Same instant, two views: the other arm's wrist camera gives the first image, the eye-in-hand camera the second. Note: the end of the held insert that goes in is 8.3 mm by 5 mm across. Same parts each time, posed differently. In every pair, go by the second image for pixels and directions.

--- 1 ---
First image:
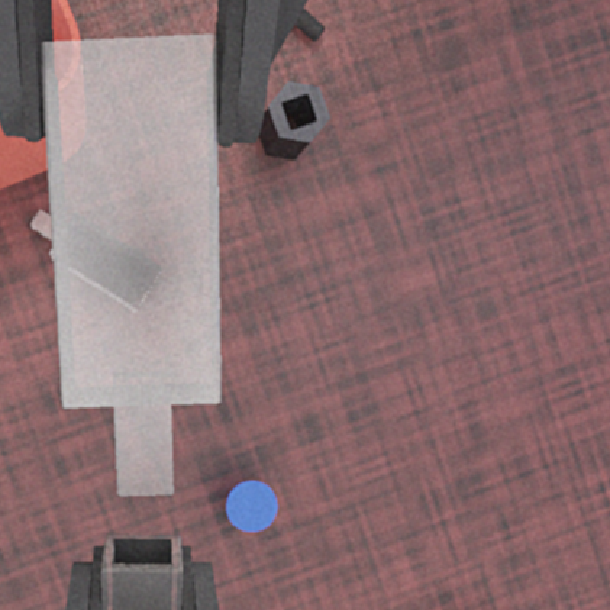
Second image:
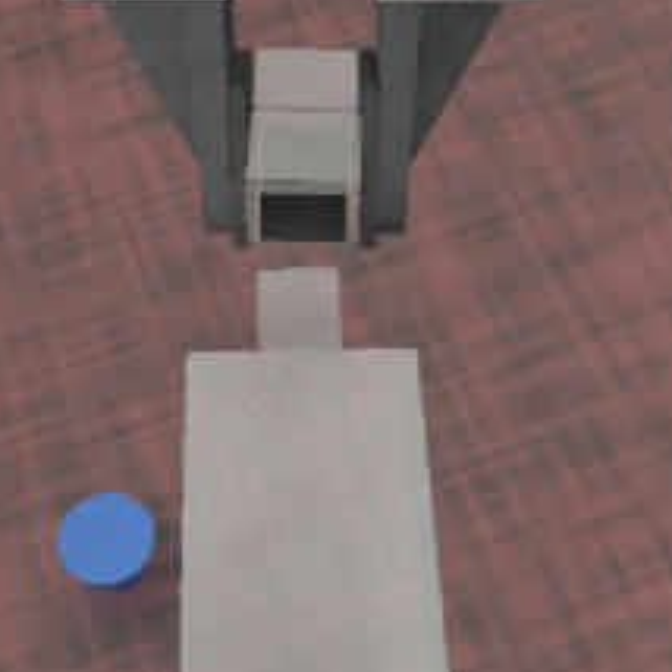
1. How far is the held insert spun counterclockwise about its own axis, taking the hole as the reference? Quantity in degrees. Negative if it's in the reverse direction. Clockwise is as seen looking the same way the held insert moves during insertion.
0
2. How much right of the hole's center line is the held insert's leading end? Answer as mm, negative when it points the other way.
-0.5
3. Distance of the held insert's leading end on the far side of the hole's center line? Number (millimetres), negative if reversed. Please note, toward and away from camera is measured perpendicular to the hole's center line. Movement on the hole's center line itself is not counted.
+1.4
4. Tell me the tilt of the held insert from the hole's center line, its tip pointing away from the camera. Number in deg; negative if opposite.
-15
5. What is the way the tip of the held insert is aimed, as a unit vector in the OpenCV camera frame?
[-0.05, -0.82, 0.57]
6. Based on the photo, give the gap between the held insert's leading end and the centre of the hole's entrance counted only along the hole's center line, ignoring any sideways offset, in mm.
10.7 mm

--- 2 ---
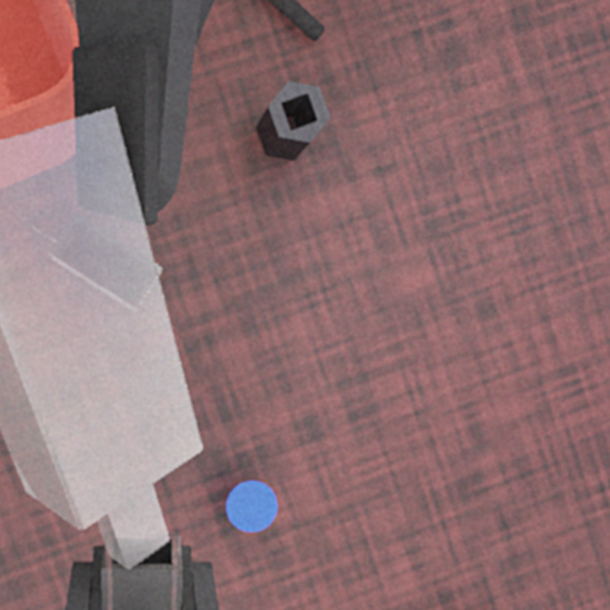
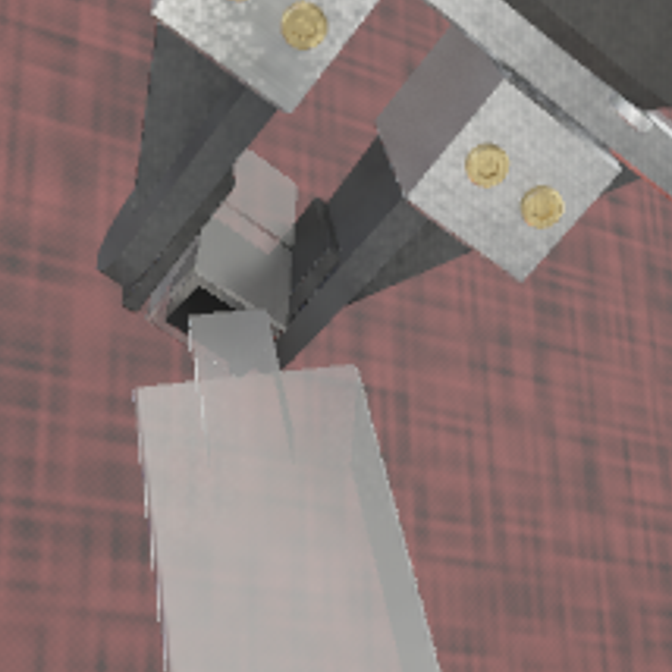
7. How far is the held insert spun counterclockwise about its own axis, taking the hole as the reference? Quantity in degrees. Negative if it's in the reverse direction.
+38
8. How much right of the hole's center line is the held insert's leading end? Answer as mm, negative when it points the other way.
+1.3
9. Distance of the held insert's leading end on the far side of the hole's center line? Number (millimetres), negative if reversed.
-1.4
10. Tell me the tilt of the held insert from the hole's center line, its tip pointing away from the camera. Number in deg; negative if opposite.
-8
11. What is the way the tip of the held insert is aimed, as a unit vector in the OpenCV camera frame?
[-0.20, -0.73, 0.65]
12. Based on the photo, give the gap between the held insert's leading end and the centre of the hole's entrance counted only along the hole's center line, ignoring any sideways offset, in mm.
1.9 mm

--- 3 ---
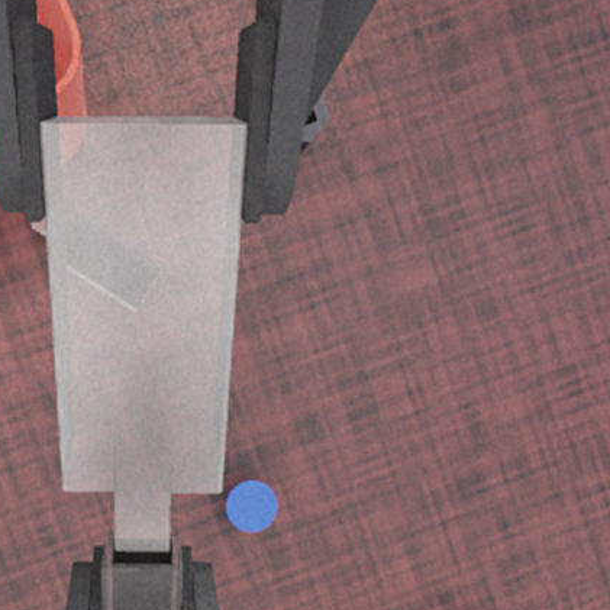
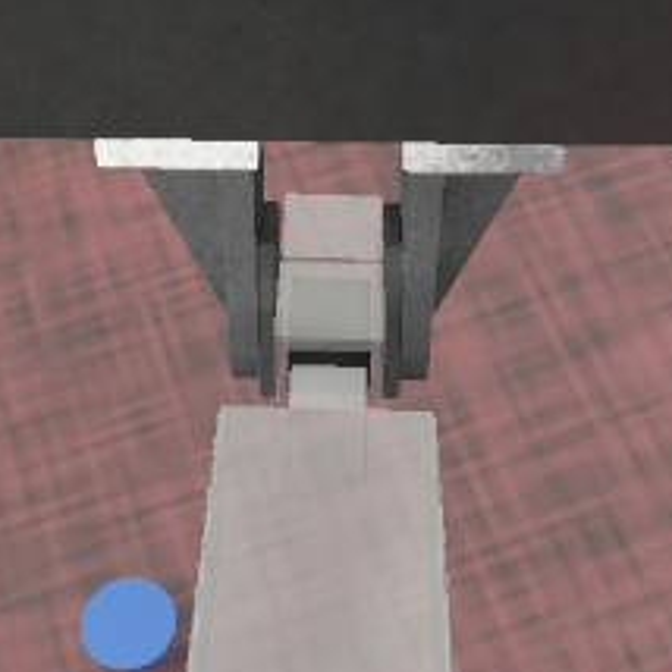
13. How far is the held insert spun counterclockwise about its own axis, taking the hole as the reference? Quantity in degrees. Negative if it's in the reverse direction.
0
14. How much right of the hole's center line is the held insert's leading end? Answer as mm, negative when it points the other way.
0.0
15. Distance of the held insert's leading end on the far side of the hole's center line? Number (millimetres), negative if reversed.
0.0
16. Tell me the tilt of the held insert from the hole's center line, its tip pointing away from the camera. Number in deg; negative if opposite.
0
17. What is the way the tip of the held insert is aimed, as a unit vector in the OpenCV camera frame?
[0.00, -0.62, 0.78]
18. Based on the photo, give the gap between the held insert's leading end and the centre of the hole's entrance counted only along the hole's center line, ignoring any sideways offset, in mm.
2.0 mm

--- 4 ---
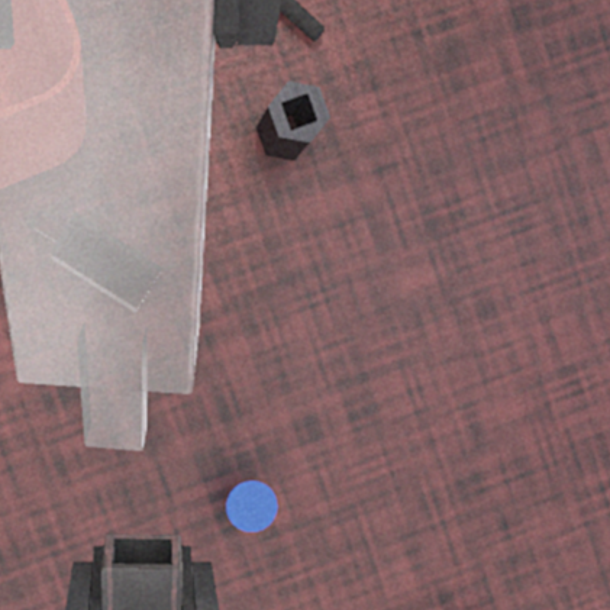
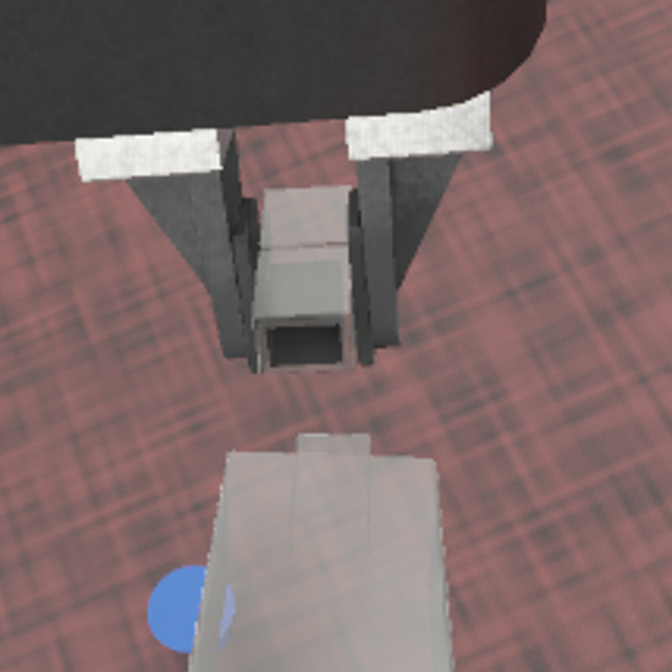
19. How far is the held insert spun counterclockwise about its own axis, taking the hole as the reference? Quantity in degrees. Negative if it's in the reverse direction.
-6
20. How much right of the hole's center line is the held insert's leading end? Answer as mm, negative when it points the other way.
+4.0
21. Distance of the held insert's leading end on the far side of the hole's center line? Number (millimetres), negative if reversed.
+0.5
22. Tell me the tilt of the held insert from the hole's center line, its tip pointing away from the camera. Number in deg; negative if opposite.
+11
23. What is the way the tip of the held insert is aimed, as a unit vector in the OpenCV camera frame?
[0.01, -0.46, 0.89]
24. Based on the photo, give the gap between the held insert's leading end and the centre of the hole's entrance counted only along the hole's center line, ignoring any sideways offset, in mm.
20.1 mm

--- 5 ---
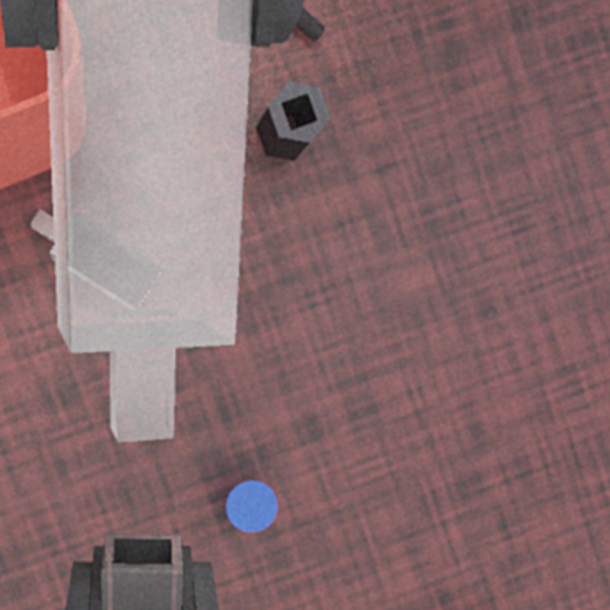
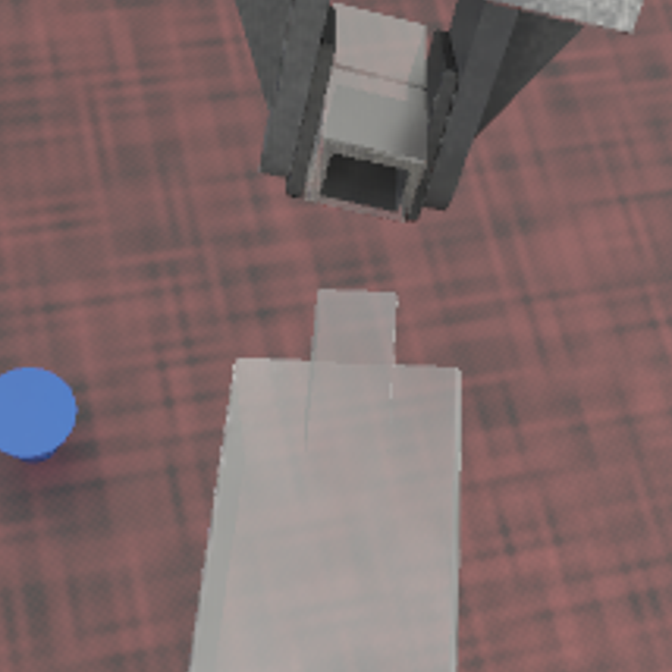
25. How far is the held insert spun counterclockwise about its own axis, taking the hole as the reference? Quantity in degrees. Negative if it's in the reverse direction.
+14
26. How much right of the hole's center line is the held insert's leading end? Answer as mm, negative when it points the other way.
-0.1
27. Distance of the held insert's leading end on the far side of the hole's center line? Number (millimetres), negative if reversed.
+1.7
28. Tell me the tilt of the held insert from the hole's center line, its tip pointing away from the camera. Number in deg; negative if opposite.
-8
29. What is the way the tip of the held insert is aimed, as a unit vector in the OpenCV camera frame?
[0.06, -0.78, 0.62]
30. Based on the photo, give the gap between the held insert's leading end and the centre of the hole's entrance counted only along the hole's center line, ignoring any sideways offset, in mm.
20.3 mm
